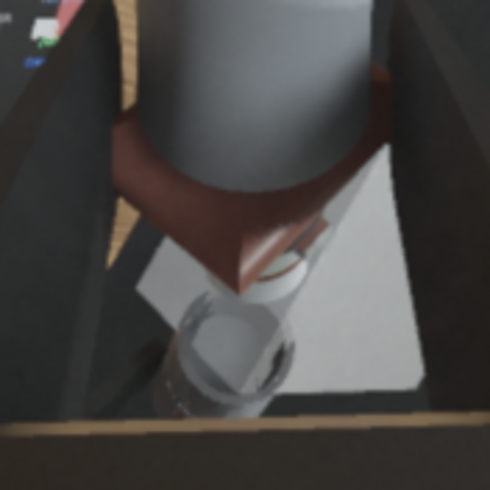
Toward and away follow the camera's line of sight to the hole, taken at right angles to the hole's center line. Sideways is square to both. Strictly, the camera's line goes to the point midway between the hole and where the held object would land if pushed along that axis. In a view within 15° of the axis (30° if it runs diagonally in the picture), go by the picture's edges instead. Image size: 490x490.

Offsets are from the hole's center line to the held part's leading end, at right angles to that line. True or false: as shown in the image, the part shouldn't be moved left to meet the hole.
True

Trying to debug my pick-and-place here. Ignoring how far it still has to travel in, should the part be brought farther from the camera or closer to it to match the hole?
Closer

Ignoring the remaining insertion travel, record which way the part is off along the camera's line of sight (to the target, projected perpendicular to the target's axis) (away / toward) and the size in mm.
Away, 1.9 mm

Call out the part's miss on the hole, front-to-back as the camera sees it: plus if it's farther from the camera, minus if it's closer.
+1.9 mm

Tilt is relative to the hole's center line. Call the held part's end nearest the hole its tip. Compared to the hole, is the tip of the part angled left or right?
Right.

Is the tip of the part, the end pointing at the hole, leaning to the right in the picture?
Yes

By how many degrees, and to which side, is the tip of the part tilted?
13.4° to the right
